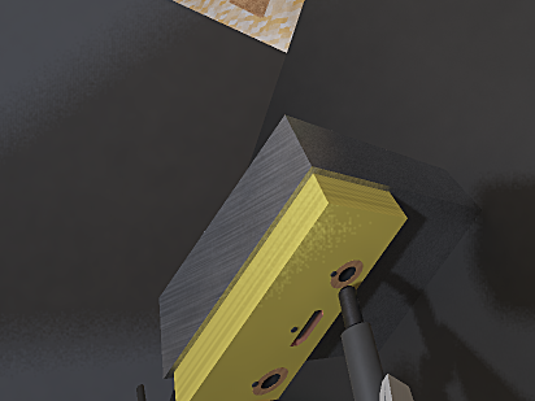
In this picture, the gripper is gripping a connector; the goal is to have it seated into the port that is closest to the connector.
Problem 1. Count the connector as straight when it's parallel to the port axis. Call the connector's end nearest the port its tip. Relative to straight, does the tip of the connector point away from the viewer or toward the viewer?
toward

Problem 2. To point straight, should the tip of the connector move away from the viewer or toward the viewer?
away

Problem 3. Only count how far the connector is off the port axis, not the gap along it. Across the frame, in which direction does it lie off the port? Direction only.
left

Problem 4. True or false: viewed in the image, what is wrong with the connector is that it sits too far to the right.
False

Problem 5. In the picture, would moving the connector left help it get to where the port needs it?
No

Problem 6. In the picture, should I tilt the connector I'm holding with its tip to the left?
Yes

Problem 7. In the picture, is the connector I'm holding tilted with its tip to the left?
No
